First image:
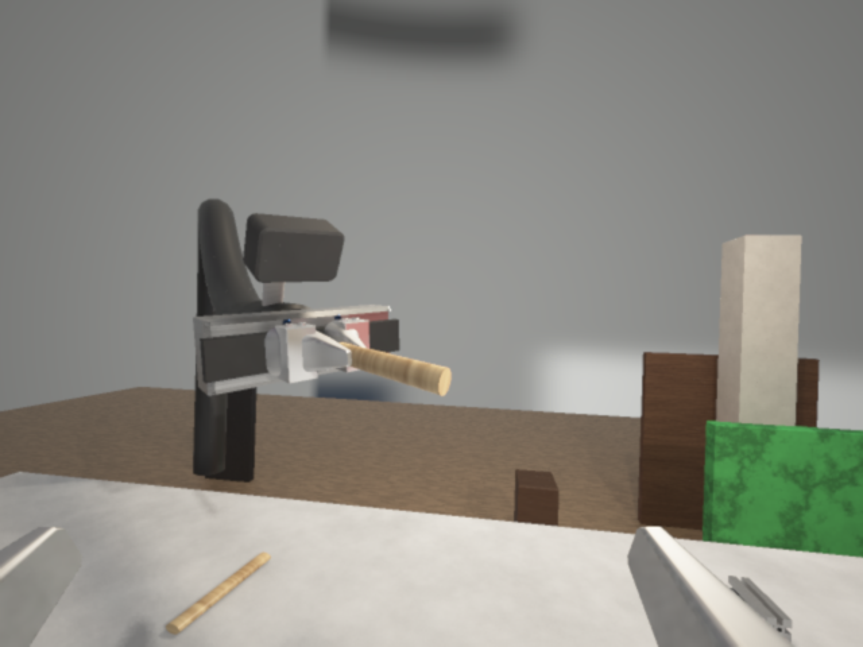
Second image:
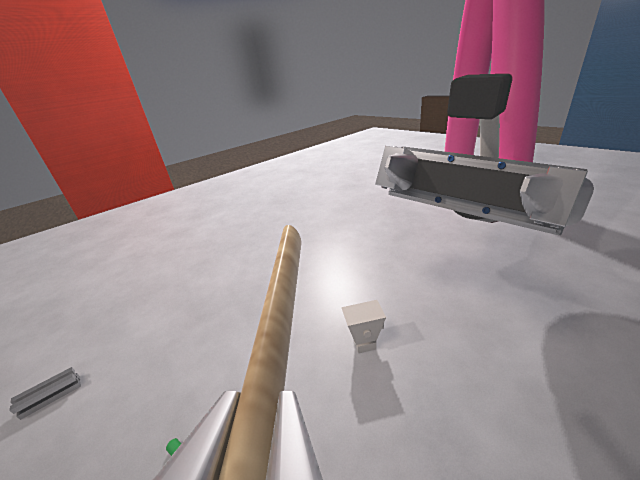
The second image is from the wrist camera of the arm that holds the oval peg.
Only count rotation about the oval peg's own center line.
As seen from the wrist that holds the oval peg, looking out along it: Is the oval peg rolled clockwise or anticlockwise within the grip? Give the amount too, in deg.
Anticlockwise, 17.6°
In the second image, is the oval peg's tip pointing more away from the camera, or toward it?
Away
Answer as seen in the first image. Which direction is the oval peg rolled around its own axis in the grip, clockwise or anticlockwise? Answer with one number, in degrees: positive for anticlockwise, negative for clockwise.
-17.6
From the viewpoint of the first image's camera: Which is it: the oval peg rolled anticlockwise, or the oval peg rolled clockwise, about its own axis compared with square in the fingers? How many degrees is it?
Clockwise, 17.6°
